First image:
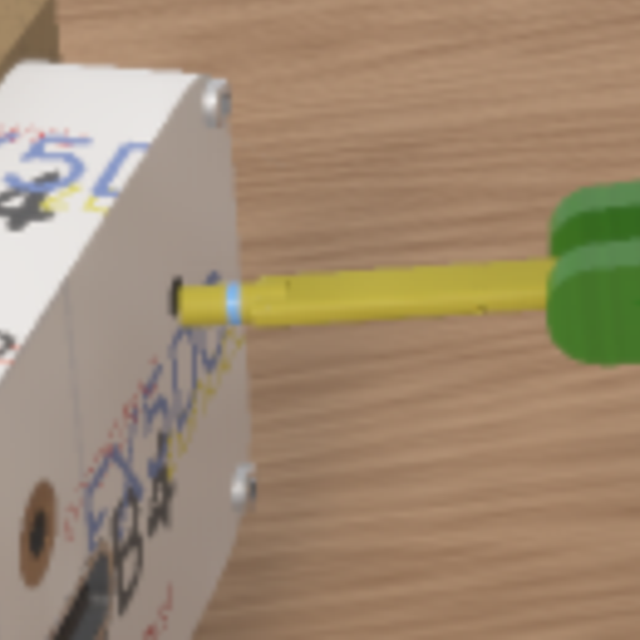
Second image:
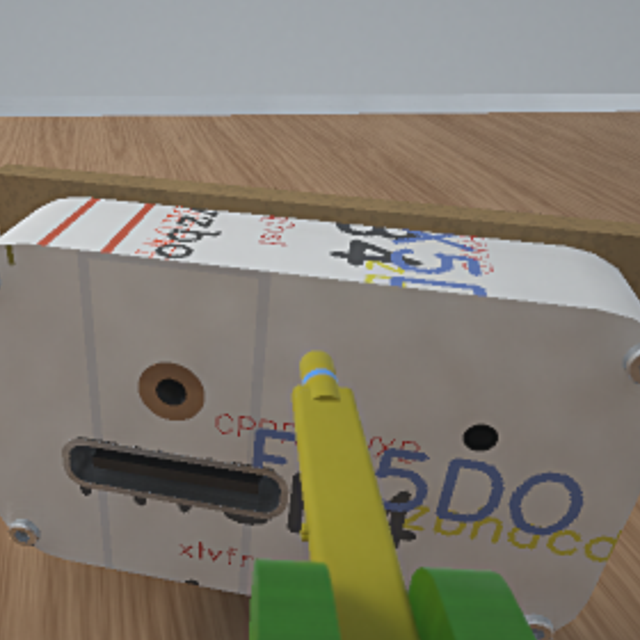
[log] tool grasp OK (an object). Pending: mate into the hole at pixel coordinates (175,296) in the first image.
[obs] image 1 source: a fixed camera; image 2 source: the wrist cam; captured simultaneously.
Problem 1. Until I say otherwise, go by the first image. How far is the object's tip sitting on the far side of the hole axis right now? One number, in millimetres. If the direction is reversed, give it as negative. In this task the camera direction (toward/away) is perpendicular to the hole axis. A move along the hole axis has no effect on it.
-24.8
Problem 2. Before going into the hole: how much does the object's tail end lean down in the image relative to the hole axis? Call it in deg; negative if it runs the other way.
-8
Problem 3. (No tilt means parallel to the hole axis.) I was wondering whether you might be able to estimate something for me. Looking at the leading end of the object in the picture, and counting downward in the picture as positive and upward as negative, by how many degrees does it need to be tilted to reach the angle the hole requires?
-8°
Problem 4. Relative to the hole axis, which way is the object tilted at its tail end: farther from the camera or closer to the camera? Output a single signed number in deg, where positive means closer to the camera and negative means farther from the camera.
-7
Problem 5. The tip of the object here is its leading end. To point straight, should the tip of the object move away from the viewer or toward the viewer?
away
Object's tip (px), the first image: (182, 307)
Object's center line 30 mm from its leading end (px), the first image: (499, 286)
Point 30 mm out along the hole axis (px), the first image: (464, 322)
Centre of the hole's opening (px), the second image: (480, 438)
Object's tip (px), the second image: (316, 364)
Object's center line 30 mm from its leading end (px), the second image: (351, 549)
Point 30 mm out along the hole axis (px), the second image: (510, 629)
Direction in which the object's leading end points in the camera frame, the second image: [0.03, -0.50, 0.86]
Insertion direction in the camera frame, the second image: [0.22, -0.53, 0.82]
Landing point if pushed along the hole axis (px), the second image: (323, 330)
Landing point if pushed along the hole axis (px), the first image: (97, 299)
